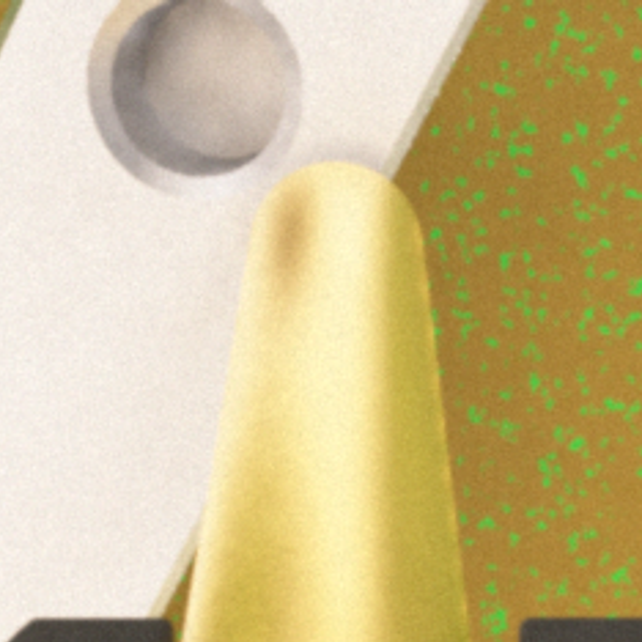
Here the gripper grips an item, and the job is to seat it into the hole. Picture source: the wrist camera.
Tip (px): (336, 248)
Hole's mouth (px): (195, 89)
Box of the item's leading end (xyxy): [250, 162, 422, 332]
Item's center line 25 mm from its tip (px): (334, 330)
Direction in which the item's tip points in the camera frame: [-0.08, -0.45, 0.89]
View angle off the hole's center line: 9°
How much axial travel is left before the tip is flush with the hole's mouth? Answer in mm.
Can't tell exactly when looking along the axis: about 0 to 18 mm. A look from the side would settle it.
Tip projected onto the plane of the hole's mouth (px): (340, 243)
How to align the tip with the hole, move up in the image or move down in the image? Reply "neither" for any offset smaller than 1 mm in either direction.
Up
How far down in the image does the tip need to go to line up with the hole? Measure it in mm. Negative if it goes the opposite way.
-13.0
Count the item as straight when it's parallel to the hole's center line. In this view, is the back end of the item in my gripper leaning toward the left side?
No
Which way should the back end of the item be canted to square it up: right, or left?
It should be canted left.
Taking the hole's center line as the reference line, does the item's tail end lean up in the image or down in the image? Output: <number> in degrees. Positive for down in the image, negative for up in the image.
7
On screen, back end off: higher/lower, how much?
Lower, 7°
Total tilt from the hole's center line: 8°
